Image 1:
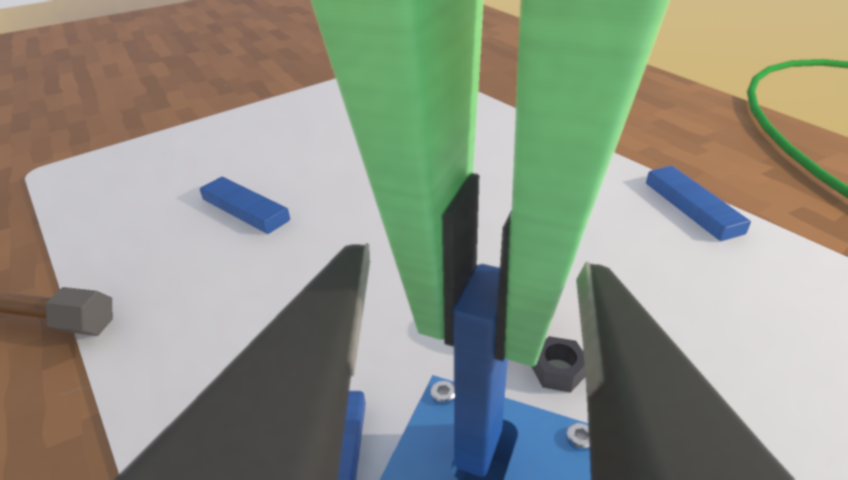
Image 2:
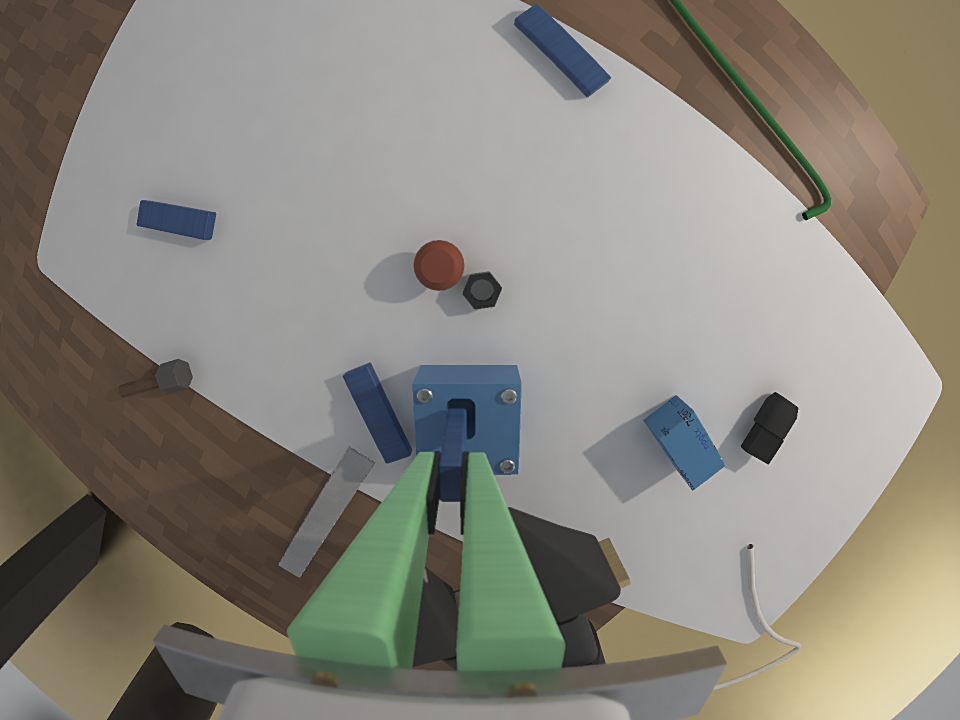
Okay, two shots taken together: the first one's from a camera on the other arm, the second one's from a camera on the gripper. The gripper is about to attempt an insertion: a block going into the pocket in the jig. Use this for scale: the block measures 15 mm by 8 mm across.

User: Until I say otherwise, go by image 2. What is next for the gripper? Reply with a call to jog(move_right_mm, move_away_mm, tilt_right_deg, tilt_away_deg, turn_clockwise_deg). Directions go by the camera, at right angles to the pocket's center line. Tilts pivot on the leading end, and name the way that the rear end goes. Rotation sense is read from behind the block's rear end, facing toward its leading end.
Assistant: jog(1.3, -1.4, 0, 0, 0)
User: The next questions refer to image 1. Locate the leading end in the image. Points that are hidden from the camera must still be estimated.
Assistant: (478, 446)
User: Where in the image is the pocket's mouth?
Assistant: (485, 449)
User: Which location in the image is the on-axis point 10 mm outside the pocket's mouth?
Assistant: (486, 425)
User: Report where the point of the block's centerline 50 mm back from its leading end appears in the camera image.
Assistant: (485, 297)
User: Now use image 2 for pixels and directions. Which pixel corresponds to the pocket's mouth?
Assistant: (461, 419)
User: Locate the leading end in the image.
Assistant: (457, 423)
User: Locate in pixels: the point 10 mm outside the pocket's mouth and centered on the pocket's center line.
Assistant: (459, 428)
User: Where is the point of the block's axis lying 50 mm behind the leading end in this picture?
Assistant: (450, 481)
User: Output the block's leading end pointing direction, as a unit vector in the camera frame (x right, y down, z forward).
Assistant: [0.00, -0.26, 0.96]
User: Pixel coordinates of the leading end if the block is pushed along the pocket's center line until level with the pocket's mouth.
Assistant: (457, 421)
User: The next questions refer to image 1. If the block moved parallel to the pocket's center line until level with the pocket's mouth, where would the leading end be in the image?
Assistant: (478, 451)
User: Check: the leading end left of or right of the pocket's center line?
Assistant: left
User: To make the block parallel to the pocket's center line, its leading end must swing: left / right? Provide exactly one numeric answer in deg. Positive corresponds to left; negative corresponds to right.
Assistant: 0
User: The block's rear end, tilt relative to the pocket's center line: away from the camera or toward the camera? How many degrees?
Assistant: 0 deg
